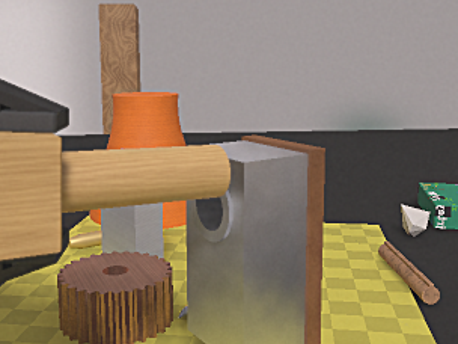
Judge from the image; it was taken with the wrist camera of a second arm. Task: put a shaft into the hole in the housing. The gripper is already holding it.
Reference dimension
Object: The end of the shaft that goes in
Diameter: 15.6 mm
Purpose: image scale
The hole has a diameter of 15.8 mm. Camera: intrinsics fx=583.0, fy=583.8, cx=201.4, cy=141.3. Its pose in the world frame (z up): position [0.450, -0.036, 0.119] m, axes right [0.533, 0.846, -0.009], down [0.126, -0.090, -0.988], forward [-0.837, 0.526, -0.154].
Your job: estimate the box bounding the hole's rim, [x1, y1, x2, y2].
[195, 181, 222, 230]
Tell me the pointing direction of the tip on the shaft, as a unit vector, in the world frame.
[0.04, 1.00, -0.05]
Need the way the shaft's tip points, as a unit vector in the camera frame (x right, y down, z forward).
[0.86, -0.04, 0.50]
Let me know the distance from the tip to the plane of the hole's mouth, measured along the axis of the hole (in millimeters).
3.4
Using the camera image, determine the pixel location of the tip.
(216, 170)
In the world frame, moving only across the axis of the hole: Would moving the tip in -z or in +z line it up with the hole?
-z
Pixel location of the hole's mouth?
(208, 206)
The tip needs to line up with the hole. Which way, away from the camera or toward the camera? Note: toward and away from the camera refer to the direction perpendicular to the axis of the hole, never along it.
away
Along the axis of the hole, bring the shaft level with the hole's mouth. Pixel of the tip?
(225, 169)
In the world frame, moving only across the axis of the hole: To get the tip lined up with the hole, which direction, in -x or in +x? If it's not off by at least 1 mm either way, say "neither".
-x
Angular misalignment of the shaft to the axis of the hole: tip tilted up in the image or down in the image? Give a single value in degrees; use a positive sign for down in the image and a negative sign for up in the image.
3
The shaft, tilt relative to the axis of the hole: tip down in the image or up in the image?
down
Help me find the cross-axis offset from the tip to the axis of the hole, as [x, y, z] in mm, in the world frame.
[-9.5, 0.0, -13.5]
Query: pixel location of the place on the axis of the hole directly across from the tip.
(199, 208)
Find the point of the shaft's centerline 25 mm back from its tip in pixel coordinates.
(139, 176)
